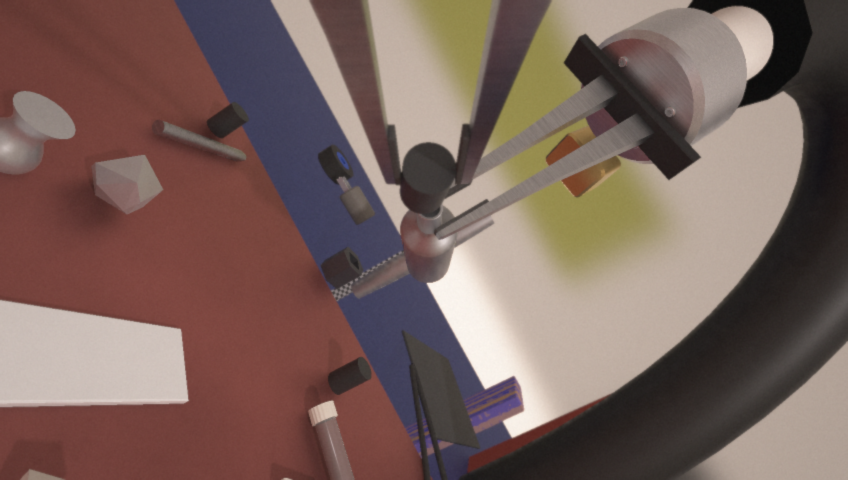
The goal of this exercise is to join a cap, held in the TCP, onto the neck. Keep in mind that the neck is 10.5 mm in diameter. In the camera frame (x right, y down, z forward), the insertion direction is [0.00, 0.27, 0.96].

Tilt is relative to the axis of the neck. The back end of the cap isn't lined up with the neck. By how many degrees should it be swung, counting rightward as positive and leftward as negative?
-5.5°

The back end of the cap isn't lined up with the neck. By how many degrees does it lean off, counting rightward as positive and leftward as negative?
+5.5°

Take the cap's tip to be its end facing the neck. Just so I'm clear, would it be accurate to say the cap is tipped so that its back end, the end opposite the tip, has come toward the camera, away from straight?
Yes

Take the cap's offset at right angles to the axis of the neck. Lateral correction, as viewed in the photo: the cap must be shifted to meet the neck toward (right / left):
Right

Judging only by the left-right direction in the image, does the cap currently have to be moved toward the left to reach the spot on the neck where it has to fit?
No
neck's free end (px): [429, 207]
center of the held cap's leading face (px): [422, 192]
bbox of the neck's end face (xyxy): [416, 194, 443, 219]
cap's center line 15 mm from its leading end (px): [426, 177]
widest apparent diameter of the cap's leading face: 46 px
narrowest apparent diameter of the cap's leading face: 43 px
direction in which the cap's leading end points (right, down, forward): [-0.09, 0.18, 0.98]
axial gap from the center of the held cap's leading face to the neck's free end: 16.7 mm
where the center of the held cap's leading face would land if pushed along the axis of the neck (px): [422, 208]
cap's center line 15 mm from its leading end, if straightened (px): [422, 173]
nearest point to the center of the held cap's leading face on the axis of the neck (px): [430, 190]
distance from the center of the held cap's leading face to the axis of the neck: 2.8 mm
